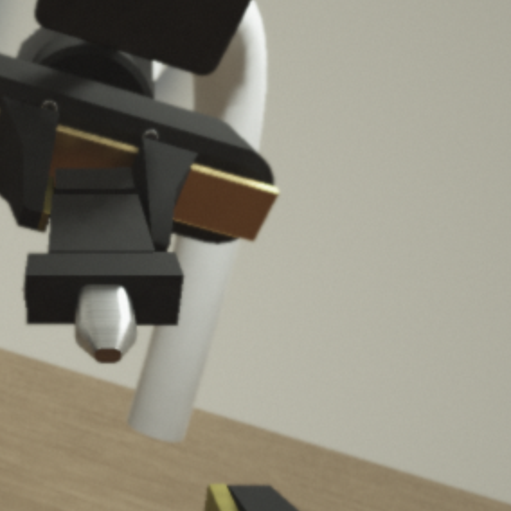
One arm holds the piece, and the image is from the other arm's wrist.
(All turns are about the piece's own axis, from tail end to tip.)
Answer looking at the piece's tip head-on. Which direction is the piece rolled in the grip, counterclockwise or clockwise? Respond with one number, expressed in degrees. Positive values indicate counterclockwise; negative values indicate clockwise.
+16.6
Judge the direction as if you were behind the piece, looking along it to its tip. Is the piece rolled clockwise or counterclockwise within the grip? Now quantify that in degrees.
16.6 degrees clockwise
